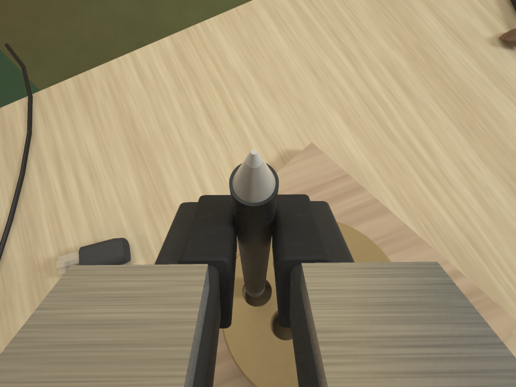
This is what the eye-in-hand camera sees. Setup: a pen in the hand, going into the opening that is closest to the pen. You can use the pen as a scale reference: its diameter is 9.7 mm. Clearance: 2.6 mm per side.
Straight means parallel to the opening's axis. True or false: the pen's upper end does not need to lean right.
true

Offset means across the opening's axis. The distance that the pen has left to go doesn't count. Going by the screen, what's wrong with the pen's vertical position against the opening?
It's high

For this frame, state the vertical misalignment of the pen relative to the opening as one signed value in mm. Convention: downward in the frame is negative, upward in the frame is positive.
+1.3 mm

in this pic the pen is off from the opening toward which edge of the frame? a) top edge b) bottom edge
a
